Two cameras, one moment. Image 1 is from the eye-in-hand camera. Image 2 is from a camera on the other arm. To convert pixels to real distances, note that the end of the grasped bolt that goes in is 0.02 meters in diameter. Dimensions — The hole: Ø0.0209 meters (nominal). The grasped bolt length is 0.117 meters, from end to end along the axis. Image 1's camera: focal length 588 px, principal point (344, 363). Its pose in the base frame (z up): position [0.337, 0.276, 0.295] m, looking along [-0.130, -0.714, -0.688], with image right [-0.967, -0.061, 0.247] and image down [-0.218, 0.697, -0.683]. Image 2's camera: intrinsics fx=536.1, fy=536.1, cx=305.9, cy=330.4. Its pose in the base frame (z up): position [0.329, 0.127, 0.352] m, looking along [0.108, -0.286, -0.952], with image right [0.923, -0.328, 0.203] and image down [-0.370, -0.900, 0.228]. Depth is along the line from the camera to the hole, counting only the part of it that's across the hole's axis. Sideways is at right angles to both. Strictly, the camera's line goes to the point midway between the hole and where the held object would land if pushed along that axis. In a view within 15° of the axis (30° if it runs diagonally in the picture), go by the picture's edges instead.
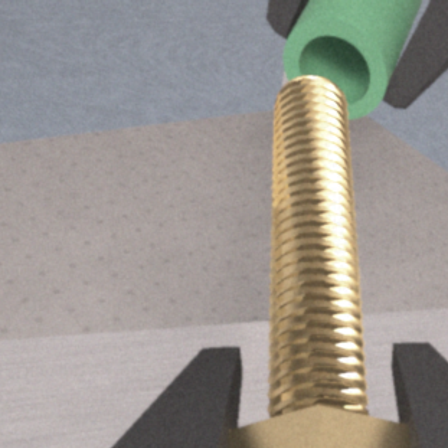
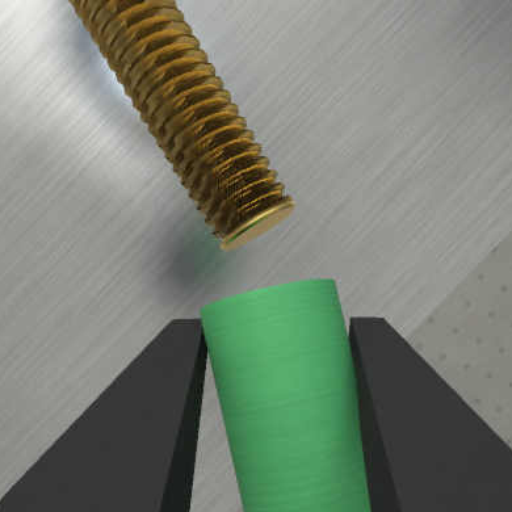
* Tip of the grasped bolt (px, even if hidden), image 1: (310, 106)
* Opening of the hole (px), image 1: (334, 72)
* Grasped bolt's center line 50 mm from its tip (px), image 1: (314, 250)
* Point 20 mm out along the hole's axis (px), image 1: (312, 117)
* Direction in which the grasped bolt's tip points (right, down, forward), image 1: [-0.05, -0.87, 0.49]
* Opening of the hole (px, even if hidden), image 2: (267, 297)
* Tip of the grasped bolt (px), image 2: (260, 229)
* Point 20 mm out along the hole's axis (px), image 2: (247, 209)
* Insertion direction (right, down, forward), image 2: [0.23, 0.97, -0.05]
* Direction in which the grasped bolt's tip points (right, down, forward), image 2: [0.52, 0.85, 0.06]
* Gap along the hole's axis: 15.3 mm
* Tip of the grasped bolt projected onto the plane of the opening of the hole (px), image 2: (275, 295)
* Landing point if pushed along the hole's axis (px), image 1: (327, 72)
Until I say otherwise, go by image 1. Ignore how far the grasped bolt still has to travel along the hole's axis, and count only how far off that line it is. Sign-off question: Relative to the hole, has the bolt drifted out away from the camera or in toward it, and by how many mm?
Out away from the camera, 1.2 mm
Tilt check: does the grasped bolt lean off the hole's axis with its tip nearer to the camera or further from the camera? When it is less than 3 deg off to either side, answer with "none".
Further
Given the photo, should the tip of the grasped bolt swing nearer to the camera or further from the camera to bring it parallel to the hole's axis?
Nearer
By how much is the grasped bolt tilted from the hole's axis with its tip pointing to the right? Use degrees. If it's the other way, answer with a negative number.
-17
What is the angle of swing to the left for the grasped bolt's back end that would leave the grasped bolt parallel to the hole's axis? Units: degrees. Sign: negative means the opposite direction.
17
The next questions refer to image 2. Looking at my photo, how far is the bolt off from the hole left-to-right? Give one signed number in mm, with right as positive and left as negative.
+1.7 mm
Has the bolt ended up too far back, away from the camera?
Yes
